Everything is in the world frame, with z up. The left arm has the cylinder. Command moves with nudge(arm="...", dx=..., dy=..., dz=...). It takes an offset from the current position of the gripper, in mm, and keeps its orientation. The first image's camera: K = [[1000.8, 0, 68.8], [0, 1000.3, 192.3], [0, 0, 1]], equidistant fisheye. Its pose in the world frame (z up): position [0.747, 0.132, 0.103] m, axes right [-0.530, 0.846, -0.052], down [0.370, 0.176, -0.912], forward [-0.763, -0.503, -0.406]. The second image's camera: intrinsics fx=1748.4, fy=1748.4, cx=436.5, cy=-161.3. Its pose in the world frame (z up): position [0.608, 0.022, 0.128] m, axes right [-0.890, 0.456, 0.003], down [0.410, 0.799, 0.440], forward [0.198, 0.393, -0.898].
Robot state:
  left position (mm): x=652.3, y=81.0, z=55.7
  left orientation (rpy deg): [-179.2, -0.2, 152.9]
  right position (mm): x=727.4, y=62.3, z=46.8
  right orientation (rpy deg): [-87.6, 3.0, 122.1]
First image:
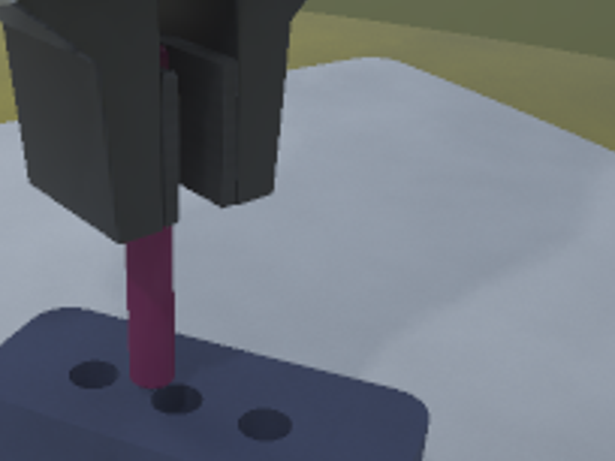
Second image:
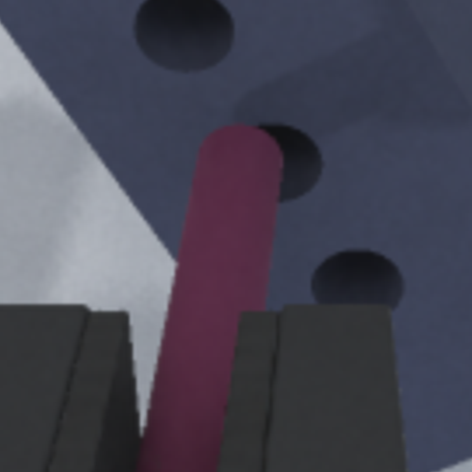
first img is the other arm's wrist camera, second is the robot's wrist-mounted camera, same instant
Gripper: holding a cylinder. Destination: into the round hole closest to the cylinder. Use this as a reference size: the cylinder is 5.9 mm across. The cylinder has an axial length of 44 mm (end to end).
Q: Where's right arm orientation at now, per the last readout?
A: [-87.6, 3.0, 122.1]
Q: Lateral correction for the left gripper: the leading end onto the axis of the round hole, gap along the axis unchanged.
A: nudge(arm="left", dx=-0.6, dy=3.2, dz=0.0)
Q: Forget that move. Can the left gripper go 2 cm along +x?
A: nudge(arm="left", dx=20.0, dy=0.0, dz=0.0)
